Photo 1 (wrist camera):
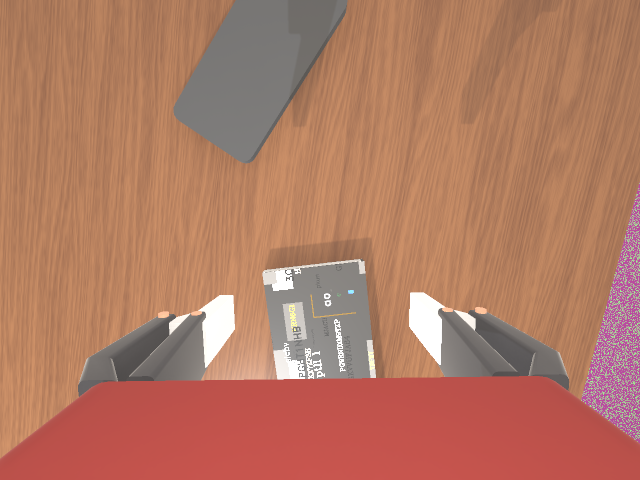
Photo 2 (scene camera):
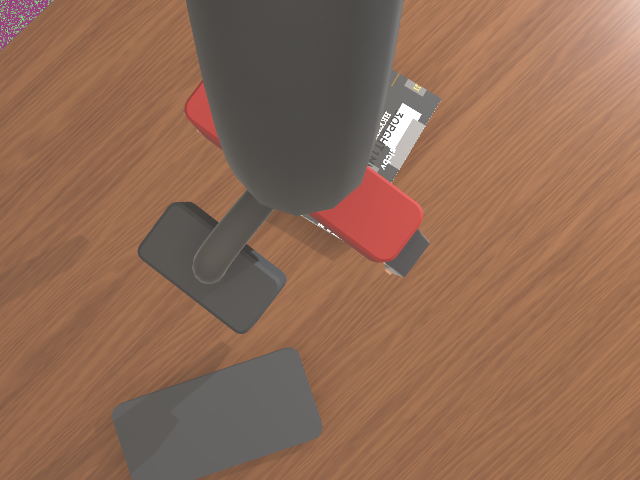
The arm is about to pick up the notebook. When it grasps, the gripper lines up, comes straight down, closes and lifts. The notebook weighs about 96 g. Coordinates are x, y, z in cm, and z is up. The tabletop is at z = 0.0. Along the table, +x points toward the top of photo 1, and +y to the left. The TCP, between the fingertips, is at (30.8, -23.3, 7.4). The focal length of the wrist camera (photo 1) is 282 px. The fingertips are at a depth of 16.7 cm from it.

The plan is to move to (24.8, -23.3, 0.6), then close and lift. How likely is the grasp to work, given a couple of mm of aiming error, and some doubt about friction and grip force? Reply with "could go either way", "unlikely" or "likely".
likely

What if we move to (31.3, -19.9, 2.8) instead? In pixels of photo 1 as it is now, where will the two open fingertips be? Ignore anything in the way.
(207, 284) and (345, 282)

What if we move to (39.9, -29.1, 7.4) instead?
(333, 155) and (520, 152)

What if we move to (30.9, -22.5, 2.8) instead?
(242, 288) and (379, 286)

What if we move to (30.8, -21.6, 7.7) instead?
(204, 314) and (382, 311)
